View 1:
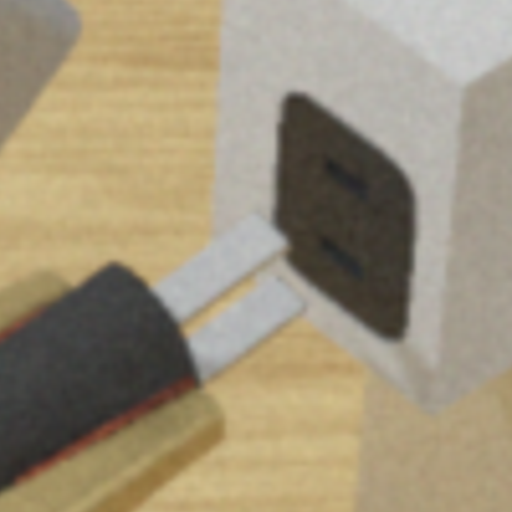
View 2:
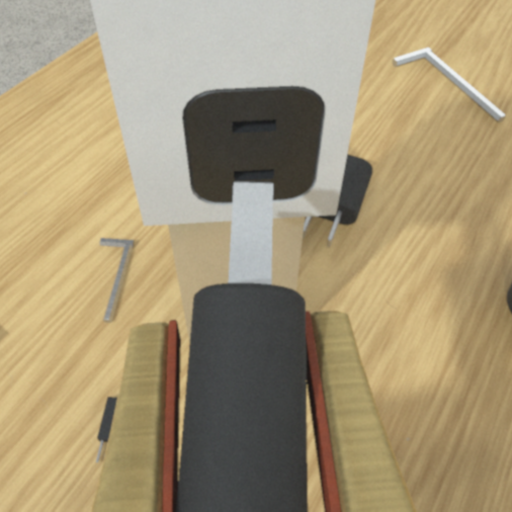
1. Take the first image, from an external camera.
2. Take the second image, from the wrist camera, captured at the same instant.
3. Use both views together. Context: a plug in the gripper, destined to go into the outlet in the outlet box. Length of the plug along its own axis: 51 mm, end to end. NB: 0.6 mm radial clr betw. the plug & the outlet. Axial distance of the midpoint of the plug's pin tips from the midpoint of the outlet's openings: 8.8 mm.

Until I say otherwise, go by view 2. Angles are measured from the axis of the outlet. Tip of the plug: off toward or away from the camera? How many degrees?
Toward, 16°
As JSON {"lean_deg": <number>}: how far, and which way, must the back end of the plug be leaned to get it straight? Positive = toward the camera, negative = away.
{"lean_deg": 16}
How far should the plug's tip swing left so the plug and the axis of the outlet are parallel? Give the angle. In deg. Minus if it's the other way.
7
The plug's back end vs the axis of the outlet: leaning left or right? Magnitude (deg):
Left, 7°
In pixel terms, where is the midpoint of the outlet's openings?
(254, 151)
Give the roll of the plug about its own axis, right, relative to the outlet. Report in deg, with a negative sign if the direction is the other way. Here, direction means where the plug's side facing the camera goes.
0
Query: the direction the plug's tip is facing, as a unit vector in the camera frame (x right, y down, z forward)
[0.03, -0.88, 0.47]
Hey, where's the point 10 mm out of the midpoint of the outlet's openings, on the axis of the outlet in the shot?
(258, 195)
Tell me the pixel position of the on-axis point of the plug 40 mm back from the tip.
(243, 469)
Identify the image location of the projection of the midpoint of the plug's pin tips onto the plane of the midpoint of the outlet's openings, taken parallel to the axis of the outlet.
(249, 159)
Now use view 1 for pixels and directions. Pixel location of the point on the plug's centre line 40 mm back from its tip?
(18, 456)
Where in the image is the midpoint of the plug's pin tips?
(284, 260)
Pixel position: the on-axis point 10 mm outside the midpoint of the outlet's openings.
(282, 255)
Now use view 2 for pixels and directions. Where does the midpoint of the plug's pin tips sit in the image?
(253, 197)
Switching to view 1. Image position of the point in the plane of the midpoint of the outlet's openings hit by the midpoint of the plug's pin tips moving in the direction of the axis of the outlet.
(337, 228)
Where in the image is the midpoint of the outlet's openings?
(343, 219)
